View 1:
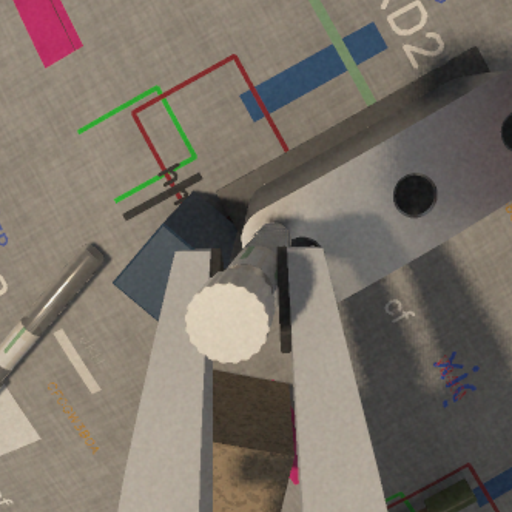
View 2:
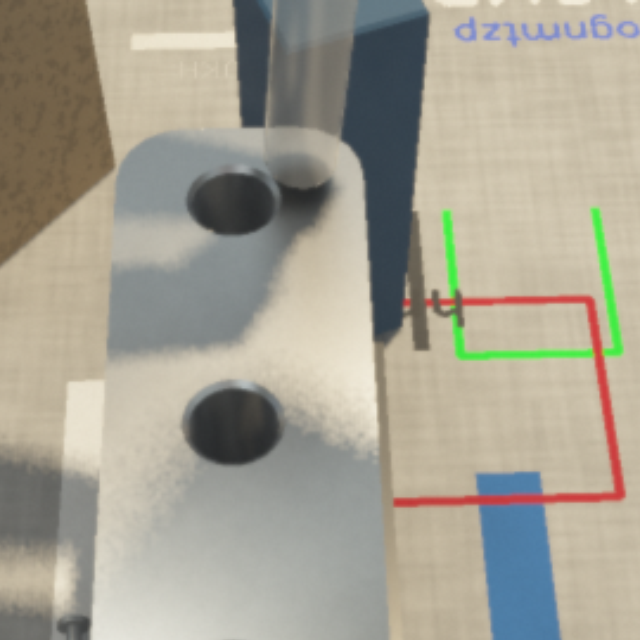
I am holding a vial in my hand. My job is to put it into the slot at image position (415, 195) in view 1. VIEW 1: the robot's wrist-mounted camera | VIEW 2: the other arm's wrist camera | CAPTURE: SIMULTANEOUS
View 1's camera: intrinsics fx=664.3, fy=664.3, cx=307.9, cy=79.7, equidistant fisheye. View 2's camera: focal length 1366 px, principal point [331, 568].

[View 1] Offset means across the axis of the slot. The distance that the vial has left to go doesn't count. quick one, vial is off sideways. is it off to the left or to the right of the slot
to the left
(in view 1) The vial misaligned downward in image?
Yes
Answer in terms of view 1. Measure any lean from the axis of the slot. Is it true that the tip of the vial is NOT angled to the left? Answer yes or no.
yes
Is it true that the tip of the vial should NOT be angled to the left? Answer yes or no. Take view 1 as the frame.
no
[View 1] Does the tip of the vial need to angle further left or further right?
Further left
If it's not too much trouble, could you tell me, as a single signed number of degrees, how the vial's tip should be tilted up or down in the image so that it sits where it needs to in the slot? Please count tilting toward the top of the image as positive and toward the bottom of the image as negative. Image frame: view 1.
+3°
